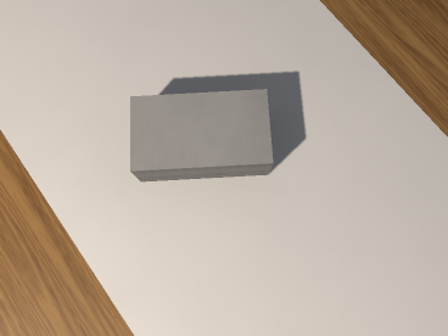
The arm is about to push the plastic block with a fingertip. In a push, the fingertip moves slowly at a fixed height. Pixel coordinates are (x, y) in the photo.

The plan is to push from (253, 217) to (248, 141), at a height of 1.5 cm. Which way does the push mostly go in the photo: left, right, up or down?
up

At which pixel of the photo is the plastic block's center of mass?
(201, 137)

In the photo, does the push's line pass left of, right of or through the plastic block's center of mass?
Right of it

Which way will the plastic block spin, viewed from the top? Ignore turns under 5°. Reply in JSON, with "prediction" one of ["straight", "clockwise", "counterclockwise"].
{"prediction": "counterclockwise"}
